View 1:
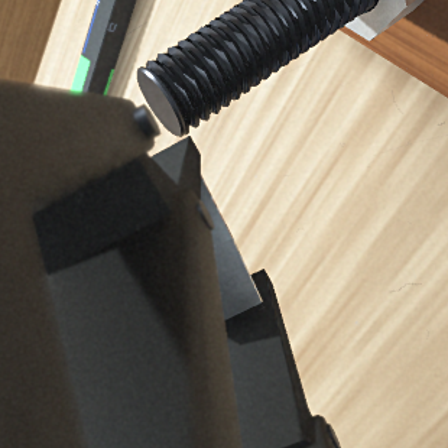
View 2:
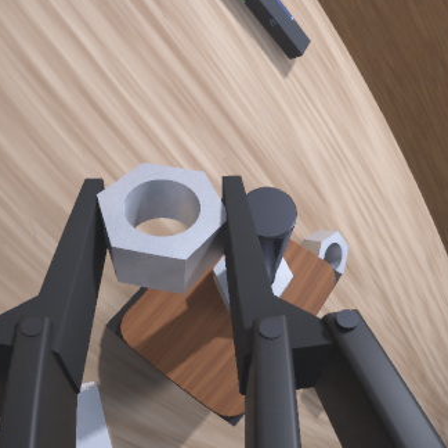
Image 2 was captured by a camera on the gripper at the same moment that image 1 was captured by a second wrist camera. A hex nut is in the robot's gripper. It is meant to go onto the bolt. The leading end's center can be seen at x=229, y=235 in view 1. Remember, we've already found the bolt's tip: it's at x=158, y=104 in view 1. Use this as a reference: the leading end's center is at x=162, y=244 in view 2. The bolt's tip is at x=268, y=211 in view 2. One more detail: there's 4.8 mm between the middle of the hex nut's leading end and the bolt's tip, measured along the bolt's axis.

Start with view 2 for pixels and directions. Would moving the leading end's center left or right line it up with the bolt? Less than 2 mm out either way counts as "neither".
right
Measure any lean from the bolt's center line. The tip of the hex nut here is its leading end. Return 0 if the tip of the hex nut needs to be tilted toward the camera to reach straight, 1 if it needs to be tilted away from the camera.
1
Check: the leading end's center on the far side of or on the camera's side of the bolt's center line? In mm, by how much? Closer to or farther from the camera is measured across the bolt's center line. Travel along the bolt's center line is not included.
camera's side, 14 mm
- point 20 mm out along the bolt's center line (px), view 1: x=89, y=150
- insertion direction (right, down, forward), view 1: [0.80, -0.58, 0.18]
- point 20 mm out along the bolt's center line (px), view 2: x=275, y=178
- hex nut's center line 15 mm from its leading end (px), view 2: x=161, y=211
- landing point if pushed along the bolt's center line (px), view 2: x=164, y=250
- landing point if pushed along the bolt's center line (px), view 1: x=245, y=223
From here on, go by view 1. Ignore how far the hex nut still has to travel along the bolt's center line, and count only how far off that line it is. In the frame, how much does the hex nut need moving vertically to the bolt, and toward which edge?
35 mm, toward the top edge
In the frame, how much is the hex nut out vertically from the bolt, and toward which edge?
35 mm, toward the bottom edge
